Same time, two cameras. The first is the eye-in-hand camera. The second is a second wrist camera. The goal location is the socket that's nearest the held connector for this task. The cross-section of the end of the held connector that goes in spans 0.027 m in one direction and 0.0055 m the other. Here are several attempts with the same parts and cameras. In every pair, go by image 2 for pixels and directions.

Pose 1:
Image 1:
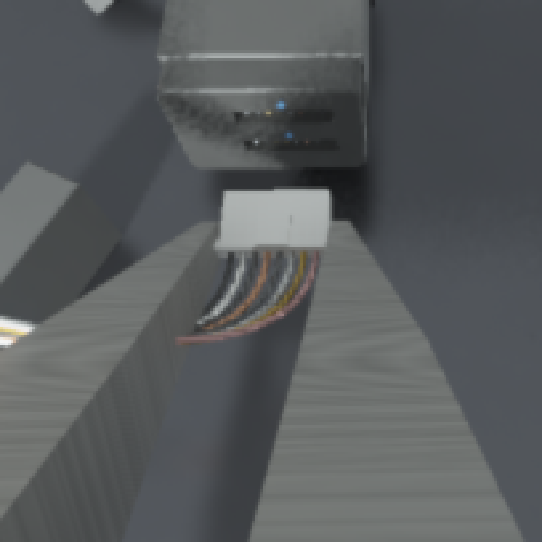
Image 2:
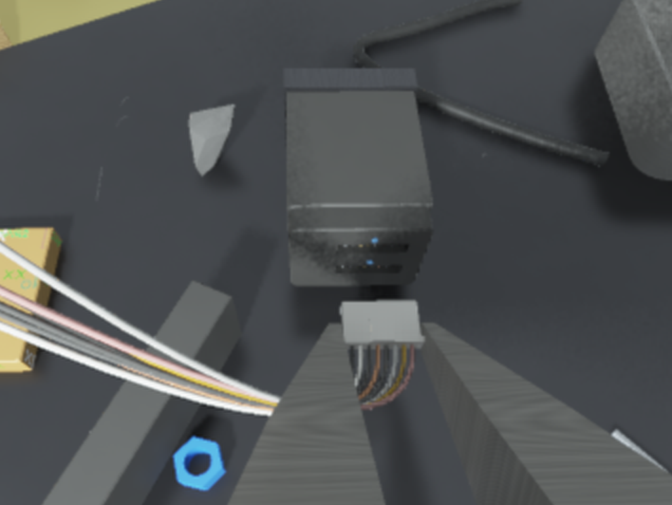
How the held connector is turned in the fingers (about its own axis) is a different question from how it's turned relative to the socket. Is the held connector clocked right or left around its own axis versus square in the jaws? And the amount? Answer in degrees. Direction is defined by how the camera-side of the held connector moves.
0 degrees

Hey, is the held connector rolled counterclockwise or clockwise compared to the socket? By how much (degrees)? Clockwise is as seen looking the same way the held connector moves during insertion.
0 degrees

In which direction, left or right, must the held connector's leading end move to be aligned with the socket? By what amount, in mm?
0.0 mm

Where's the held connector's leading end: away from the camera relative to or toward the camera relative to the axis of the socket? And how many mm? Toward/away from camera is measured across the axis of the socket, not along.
0.0 mm
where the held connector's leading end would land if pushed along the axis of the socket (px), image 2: (372, 248)
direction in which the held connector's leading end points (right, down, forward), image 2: [-0.02, -0.89, 0.45]

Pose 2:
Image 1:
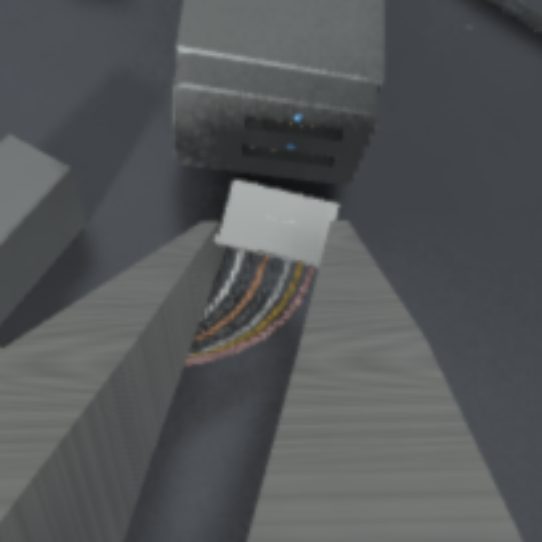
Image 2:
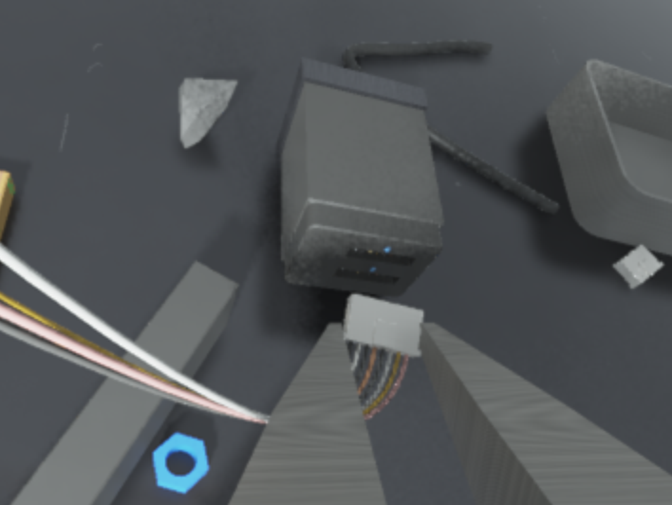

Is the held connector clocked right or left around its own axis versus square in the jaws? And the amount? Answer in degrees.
right, 12 degrees

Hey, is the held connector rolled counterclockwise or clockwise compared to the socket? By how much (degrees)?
counterclockwise, 2 degrees

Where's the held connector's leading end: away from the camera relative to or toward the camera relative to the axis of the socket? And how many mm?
toward, 3.8 mm
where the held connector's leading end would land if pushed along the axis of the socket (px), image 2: (381, 251)
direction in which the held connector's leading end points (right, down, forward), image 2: [0.19, -0.96, 0.21]
